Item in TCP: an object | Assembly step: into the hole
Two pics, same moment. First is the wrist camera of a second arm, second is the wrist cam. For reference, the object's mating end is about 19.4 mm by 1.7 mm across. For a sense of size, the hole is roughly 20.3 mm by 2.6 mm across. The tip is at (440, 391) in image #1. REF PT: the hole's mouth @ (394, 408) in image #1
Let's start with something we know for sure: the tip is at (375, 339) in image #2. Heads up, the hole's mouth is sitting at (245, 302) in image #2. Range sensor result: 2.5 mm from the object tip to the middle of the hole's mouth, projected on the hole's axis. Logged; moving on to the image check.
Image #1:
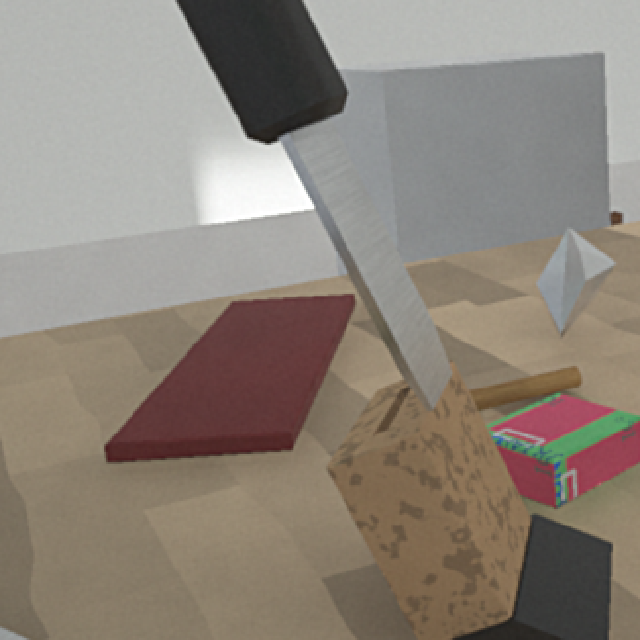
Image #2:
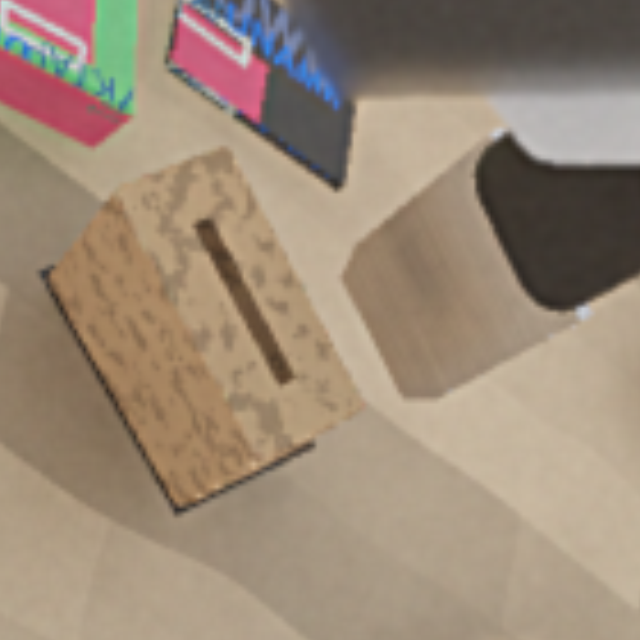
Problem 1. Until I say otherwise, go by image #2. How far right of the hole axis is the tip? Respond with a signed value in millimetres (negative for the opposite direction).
15.3
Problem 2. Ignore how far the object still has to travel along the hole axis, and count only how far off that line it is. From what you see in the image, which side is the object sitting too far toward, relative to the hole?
The right
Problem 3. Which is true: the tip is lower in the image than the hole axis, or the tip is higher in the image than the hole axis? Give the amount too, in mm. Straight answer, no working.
lower, 2.5 mm
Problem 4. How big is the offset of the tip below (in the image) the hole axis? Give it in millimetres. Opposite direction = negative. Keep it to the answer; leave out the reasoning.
2.5
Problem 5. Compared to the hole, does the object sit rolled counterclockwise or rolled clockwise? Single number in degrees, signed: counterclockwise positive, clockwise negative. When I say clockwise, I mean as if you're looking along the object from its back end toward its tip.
-0.3
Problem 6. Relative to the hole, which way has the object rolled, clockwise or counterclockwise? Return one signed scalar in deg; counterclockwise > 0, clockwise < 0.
-0.3
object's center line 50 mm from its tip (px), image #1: (284, 85)
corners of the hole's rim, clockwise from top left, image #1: (400, 389), (414, 384), (387, 430), (372, 435)
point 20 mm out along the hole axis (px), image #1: (339, 300)
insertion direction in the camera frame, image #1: [0.41, 0.88, 0.22]
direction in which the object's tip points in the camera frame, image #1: [0.42, 0.88, 0.21]
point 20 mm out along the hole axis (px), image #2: (306, 251)
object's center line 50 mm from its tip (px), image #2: (575, 203)
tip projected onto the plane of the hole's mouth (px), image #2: (366, 344)
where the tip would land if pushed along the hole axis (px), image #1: (447, 405)
